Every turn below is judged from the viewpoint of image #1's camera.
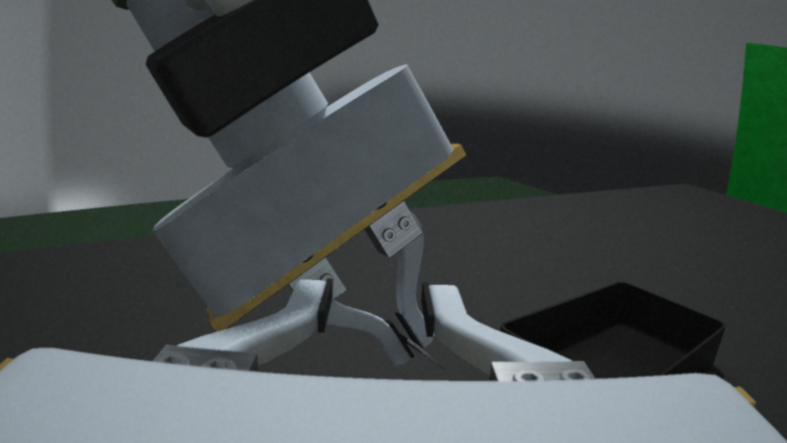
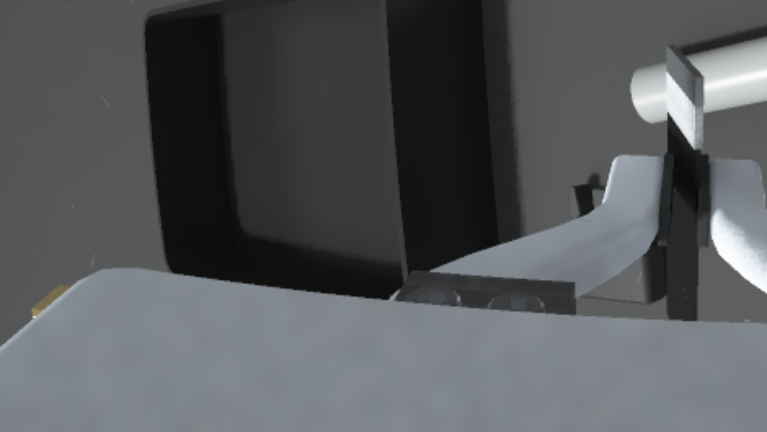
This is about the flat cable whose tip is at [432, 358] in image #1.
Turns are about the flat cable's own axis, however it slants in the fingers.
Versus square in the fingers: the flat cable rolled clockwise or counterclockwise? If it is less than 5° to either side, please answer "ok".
Counterclockwise
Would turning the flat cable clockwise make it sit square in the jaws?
Yes
